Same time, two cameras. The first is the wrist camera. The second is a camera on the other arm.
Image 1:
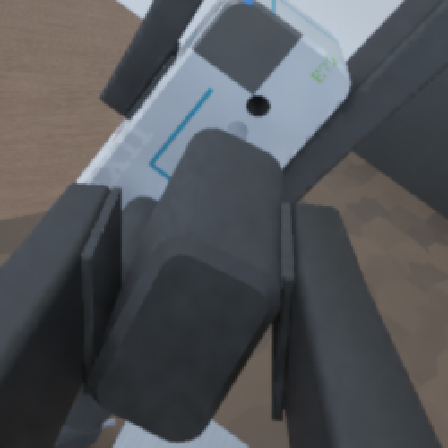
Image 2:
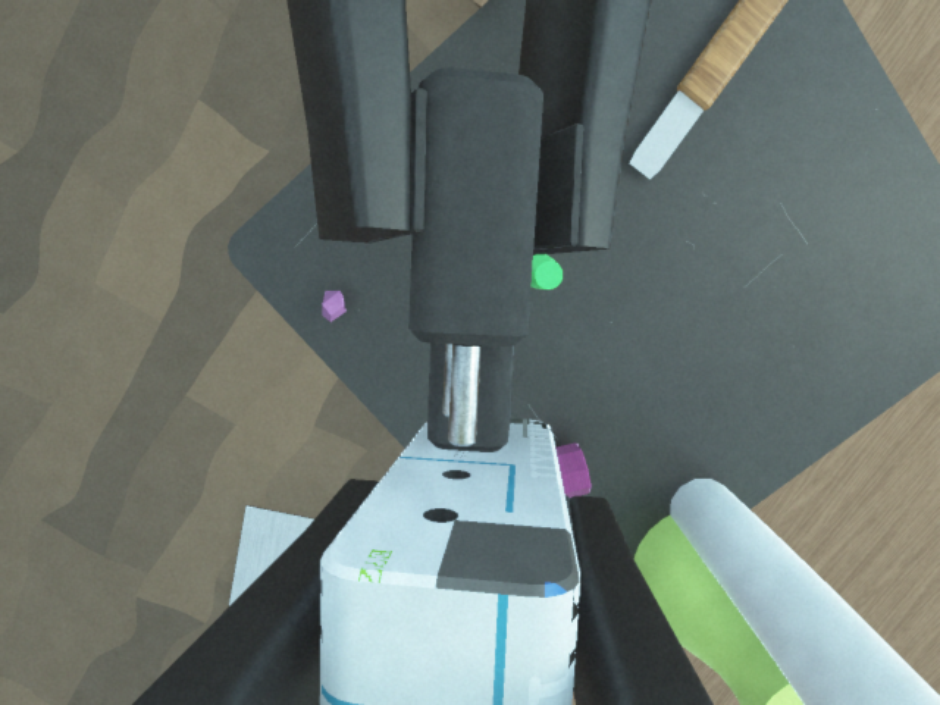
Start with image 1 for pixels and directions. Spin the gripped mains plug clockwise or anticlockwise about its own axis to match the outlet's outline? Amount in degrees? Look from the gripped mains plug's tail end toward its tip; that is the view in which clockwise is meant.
11.3 degrees clockwise
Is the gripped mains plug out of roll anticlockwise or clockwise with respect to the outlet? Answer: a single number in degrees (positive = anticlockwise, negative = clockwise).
11.3
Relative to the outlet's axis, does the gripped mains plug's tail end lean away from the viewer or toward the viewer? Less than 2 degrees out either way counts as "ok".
ok
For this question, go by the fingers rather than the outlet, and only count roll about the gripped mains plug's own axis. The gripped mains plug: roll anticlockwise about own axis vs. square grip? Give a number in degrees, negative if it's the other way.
-23.0
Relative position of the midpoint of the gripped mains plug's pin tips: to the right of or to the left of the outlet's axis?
Left
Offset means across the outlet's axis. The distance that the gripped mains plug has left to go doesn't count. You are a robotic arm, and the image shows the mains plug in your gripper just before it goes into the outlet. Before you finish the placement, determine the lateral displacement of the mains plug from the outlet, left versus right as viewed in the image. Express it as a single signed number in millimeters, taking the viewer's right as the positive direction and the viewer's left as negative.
-2 mm
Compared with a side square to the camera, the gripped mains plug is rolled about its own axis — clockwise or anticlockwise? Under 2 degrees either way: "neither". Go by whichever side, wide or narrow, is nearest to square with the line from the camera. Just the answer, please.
Clockwise
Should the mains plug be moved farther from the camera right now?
No
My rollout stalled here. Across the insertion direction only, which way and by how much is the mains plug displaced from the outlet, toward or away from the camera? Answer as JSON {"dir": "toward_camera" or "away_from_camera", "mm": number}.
{"dir": "away_from_camera", "mm": 2}
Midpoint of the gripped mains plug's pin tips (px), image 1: [217, 166]
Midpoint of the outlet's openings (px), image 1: [232, 136]
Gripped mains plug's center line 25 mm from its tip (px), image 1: [203, 232]
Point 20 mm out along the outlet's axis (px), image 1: [225, 180]
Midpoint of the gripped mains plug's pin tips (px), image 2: [457, 427]
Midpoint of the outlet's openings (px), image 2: [449, 492]
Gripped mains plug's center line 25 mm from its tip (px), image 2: [464, 283]
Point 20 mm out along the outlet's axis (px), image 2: [453, 376]
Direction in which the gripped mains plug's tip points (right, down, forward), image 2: [-0.05, 0.99, 0.11]
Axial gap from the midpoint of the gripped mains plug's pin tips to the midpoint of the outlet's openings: 11 mm
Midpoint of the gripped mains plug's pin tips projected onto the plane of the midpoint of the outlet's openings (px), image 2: [455, 486]
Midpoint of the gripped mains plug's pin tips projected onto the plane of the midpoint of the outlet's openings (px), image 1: [221, 144]
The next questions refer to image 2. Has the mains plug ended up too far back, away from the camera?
Yes
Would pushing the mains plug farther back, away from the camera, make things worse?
Yes
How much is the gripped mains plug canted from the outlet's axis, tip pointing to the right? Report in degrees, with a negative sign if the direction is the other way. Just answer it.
-0.8
